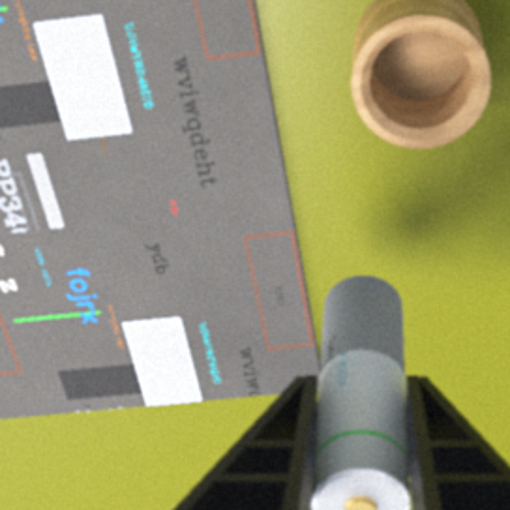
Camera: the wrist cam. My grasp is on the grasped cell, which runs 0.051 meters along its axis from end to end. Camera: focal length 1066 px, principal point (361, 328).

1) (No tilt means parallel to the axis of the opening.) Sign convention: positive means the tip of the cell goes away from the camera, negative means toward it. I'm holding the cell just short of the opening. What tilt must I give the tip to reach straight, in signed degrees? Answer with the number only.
3
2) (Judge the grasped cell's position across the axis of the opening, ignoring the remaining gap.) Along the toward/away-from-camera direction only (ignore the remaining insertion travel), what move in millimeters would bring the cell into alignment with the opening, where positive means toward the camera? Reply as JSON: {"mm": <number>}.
{"mm": 39.7}
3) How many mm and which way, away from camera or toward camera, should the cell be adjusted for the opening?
39.7 mm toward the camera.
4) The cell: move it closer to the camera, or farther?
Closer
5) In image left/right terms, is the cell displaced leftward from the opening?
Yes
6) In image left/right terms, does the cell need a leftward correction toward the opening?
No
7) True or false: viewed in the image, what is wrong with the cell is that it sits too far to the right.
False
